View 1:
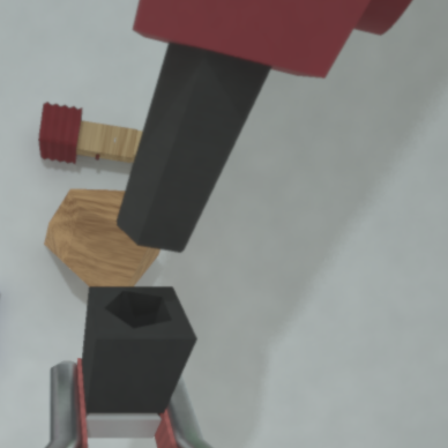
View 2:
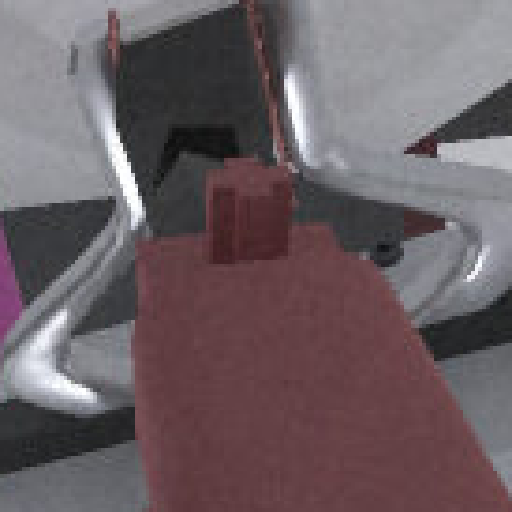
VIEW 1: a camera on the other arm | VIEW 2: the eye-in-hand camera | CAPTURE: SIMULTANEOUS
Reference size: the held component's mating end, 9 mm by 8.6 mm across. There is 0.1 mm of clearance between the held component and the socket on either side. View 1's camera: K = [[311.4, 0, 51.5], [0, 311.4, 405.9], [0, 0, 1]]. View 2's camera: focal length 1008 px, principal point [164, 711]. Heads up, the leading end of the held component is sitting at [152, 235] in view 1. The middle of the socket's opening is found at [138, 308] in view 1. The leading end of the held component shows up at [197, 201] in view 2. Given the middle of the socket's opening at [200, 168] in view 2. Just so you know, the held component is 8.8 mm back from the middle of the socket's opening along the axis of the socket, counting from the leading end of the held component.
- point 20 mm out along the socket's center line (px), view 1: [186, 113]
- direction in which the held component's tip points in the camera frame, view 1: [-0.16, 0.63, 0.76]
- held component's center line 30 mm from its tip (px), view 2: [271, 405]
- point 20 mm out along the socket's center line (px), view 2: [206, 293]
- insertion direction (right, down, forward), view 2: [0.00, -0.82, 0.57]
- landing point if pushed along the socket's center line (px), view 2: [196, 149]
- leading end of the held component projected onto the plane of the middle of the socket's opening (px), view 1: [137, 300]

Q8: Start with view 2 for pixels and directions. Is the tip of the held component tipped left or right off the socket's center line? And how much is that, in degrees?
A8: left, 9°

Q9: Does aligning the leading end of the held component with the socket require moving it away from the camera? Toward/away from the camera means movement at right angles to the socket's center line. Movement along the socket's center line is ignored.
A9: yes

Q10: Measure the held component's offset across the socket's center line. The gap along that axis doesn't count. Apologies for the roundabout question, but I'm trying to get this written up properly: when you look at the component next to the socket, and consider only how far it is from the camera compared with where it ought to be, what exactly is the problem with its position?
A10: It's too close to the camera

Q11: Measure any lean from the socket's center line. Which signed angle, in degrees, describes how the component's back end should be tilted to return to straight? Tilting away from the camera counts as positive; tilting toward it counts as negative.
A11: +2°

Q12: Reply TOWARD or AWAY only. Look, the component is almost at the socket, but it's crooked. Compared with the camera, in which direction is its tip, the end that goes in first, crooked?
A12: AWAY

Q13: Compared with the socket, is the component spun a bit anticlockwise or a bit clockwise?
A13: clockwise

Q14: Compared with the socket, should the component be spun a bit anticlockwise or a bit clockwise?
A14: anticlockwise

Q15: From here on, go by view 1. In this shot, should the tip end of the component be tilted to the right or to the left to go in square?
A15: It should be tilted to the right.

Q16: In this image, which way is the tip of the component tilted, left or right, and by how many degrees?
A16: Left, 9 degrees

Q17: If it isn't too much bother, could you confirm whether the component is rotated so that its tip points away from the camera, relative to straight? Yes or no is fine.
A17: No

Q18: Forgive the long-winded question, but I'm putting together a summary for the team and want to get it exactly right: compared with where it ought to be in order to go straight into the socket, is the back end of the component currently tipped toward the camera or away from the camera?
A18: Away
